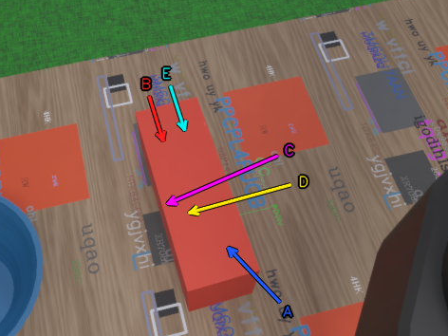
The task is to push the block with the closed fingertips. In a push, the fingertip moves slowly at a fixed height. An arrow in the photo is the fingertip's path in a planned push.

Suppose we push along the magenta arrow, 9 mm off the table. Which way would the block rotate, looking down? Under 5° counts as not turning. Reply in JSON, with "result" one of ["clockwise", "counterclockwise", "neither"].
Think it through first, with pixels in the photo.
The push goes from [277, 156] to [168, 203].
In the photo, it goes mostly left.
The center of mass is at [192, 201]. Projected to the push's height, it's at [193, 210].
The push's line passes above the center of mass.
Pushing left, above the center of mass, turns it counterclockwise.
Answer: {"result": "counterclockwise"}
